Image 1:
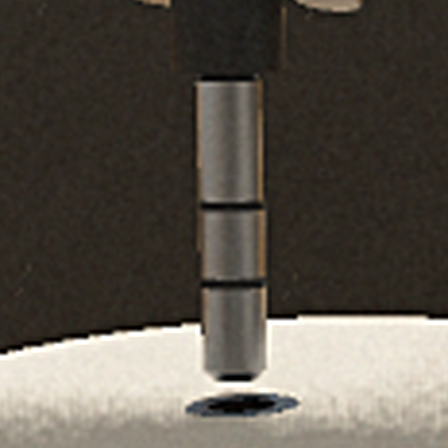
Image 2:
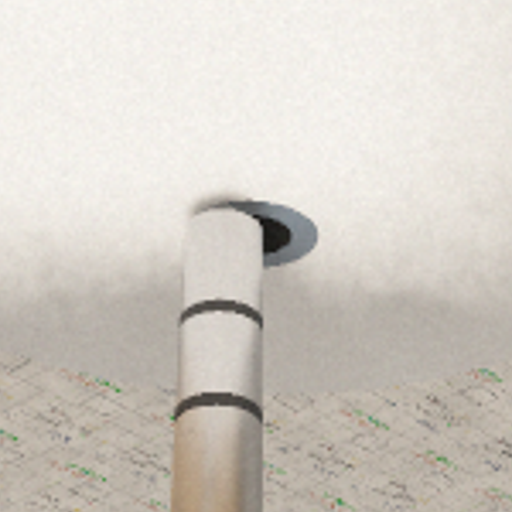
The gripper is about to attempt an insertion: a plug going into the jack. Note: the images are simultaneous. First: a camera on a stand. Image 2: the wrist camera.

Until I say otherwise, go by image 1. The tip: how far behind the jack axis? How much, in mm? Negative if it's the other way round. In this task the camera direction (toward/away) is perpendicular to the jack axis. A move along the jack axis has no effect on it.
5
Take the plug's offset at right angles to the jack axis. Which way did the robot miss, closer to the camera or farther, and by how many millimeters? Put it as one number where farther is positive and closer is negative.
+5 mm
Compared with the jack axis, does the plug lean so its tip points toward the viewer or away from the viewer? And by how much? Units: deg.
Toward, 5 degrees
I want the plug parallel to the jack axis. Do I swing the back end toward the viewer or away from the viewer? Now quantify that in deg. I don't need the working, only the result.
Toward, 5 degrees
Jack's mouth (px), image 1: (242, 405)
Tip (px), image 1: (235, 379)
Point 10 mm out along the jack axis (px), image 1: (235, 303)
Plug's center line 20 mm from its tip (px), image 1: (230, 173)
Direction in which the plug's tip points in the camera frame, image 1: [0.02, 1.00, 0.01]
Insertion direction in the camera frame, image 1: [0.07, 0.99, 0.09]
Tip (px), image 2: (223, 222)
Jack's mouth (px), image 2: (252, 234)
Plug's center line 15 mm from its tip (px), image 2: (219, 395)
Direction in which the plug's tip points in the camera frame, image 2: [0.03, -0.67, 0.74]
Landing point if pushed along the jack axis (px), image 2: (224, 205)
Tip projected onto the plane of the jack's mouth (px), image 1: (236, 395)
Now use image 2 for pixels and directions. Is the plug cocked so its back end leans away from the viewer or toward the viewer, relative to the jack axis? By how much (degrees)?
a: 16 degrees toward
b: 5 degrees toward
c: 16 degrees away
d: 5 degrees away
b
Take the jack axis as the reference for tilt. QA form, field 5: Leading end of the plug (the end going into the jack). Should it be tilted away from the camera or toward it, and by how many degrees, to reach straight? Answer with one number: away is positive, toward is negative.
-5°
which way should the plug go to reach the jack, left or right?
right
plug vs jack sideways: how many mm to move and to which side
2 mm, right
